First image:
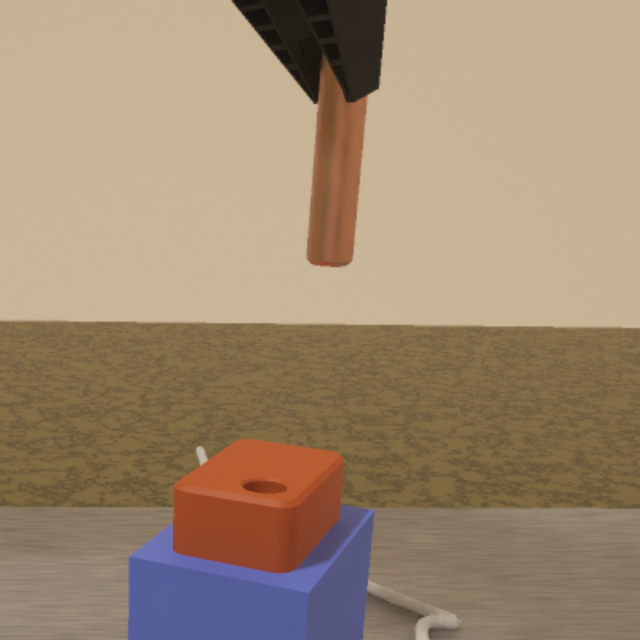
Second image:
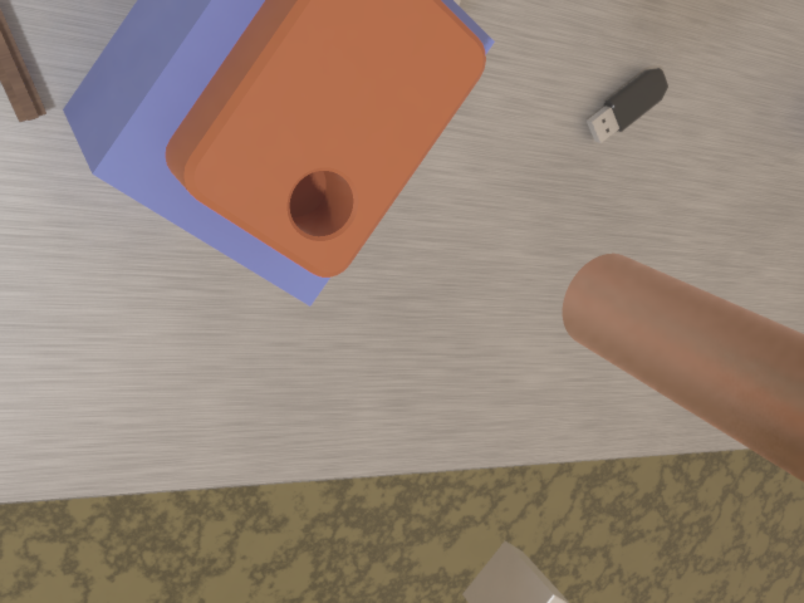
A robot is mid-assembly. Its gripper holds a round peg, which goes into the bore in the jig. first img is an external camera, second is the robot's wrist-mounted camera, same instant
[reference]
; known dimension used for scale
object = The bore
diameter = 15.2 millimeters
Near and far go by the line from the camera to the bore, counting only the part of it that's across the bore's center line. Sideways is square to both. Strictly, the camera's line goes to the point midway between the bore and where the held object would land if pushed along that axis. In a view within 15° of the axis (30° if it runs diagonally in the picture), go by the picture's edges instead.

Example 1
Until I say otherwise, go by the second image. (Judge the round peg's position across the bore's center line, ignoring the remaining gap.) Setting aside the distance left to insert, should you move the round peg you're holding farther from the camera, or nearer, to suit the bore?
Nearer

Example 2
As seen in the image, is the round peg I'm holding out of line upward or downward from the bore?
upward

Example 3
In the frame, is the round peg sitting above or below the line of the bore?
Above
